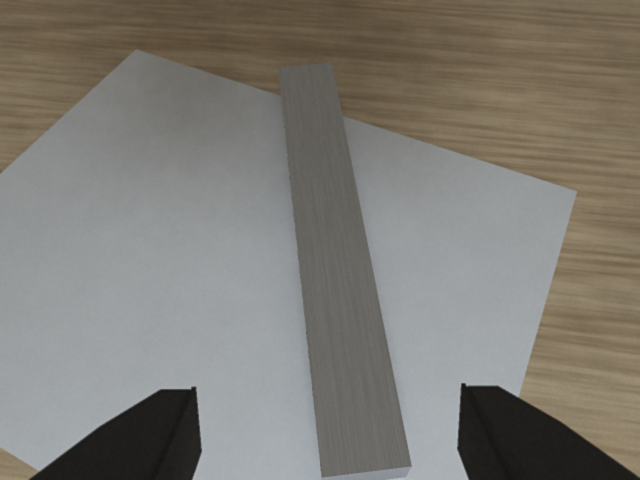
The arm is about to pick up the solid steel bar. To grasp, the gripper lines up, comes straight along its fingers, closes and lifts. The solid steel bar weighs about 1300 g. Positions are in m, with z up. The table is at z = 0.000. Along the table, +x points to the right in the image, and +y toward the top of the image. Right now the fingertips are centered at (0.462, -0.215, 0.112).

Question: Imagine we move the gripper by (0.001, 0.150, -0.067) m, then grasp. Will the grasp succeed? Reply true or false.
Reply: false
